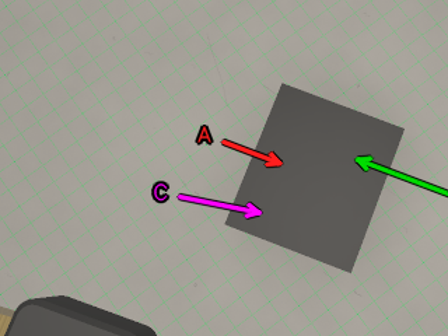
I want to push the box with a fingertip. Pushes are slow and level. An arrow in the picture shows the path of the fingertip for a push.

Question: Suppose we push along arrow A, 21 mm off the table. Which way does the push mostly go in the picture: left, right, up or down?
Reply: right

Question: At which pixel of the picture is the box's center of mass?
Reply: (316, 178)

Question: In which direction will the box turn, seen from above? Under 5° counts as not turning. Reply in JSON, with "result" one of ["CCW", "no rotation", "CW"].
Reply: {"result": "no rotation"}
